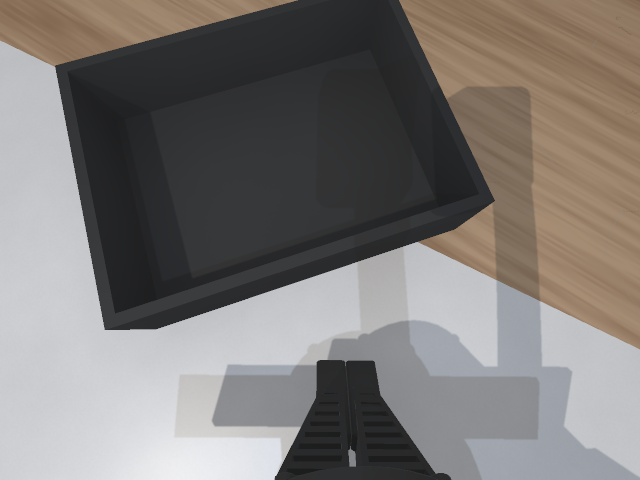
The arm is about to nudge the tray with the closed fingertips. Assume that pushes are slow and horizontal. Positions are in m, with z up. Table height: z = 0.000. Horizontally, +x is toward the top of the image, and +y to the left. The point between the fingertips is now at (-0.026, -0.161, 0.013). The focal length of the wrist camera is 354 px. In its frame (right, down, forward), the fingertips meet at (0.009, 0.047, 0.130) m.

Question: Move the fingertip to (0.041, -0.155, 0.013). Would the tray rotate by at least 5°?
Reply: Yes.

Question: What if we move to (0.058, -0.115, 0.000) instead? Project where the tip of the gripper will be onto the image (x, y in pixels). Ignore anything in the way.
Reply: (239, 169)
